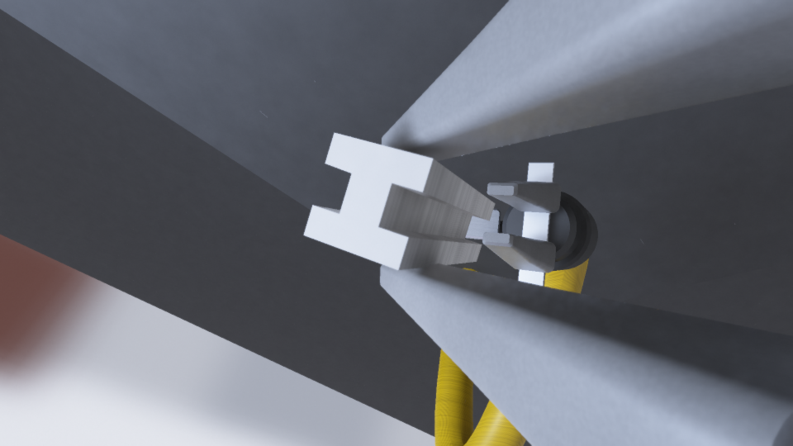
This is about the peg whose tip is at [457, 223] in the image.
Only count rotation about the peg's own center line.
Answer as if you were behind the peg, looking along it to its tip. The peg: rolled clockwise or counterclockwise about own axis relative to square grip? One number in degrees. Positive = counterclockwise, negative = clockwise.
-16
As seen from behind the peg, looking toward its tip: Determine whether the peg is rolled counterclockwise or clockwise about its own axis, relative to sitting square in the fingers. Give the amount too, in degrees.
clockwise, 16°
